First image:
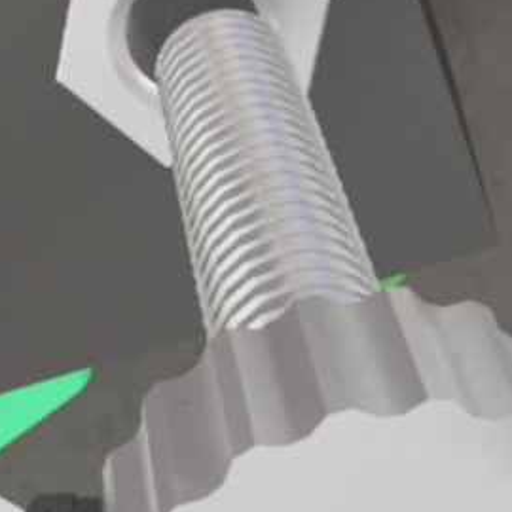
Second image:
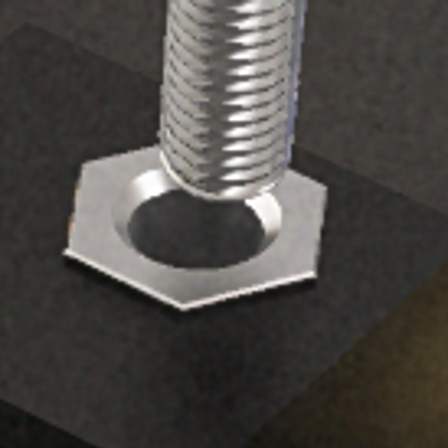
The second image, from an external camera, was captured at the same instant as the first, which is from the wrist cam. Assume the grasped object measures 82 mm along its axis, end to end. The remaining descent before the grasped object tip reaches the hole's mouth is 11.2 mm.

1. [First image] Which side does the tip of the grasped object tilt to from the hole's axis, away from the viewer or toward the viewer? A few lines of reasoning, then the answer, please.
Tip at [222, 69]
50 mm back along its center line: [302, 342]
If it were straight, that would be at [206, 296]
The difference has a component of 43.1 px away from the viewer
At about 10.48 px/mm, that's 43.1 / 10.48 = 4.1 mm
Its back end leans asin(4.1 / 50) = 5° that way, so its tip points toward the viewer
Answer: Toward

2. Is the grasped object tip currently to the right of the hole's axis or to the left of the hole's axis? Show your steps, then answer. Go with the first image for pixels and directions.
Tip at [222, 69], hole at [192, 38]
Gap along the axis ≈ 11.2 mm
Pushed straight in, it lands at [225, 33]
Its miss has a component of 31.6 px to the right
Scale that way ≈ 8.29 px/mm
Offset = 31.6 / 8.29 = 3.8 mm
Answer: Right

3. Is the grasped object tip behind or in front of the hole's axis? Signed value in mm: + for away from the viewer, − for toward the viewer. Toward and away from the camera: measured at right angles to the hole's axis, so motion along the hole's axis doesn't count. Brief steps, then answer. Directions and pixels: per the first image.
The first image: tip at [222, 69], hole at [192, 38]
The second image: tip at [224, 156], hole at [196, 216]
Let g be the gap along the axis, d the offset away from the first image's camera, and s the offset to the right in the first image
s ≈ 3.8 mm
In the first image it looks 3.0 mm out along the axis: 0.37 g + 0.93 d - 0.02 s = 3.0
In the second image it looks 7.3 mm out along the axis: 0.79 g - 0.32 d - 0.52 s = 7.3
Solving: g = 11.3 mm, d = -1.2 mm
Answer: -1.2

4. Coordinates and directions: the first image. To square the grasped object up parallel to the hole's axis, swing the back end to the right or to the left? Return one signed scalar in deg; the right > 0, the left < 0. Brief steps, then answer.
Tip at [222, 69]
50 mm back along its center line: [302, 342]
If it were straight, that would be at [206, 296]
The difference has a component of 101.0 px to the right
At about 11.69 px/mm, that's 101.0 / 11.69 = 8.6 mm
Its back end leans asin(8.6 / 50) = 10° that way, so its tip points to the left
Answer: -10
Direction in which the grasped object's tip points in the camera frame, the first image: [-0.16, -0.34, 0.93]
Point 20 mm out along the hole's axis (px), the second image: [202, 81]
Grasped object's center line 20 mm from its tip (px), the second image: [234, 38]
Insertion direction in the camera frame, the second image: [-0.05, 0.69, 0.72]
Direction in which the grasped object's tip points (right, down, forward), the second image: [-0.07, 0.54, 0.84]
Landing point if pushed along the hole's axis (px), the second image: [220, 231]

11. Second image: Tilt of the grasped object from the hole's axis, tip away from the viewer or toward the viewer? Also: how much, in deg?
Away, 11 degrees

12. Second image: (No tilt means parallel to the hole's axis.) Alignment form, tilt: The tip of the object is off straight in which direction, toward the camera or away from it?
The tip is off straight by 11° away from the camera.
